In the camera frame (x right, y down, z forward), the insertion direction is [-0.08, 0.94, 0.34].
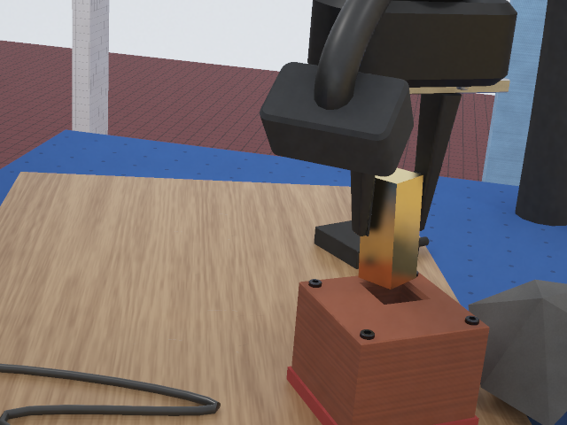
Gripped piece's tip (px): (387, 277)
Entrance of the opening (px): (394, 290)
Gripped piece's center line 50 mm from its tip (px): (393, 174)
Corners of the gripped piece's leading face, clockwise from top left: (358, 277), (384, 266), (416, 277), (390, 289)
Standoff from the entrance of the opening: 2.7 mm
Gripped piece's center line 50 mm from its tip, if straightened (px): (400, 175)
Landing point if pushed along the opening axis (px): (386, 283)

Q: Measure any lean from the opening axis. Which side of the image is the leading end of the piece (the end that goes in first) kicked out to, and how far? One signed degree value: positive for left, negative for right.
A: -3.5°

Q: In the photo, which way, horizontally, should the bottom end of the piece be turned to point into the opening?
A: Left

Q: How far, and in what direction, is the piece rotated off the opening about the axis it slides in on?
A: 22.7 degrees counterclockwise

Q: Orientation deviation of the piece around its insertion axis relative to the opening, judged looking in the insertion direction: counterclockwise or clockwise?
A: counterclockwise

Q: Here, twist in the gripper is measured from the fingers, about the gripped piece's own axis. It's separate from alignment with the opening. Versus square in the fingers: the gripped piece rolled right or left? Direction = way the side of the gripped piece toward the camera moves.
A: Right

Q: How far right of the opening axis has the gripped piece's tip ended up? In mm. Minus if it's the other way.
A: -4.0

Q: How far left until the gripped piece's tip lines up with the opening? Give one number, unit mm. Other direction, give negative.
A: -4.0

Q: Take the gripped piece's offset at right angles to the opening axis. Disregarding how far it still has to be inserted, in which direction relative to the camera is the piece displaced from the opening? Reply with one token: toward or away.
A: away

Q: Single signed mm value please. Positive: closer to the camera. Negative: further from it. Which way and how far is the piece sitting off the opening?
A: -7.6
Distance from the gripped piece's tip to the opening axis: 8.5 mm
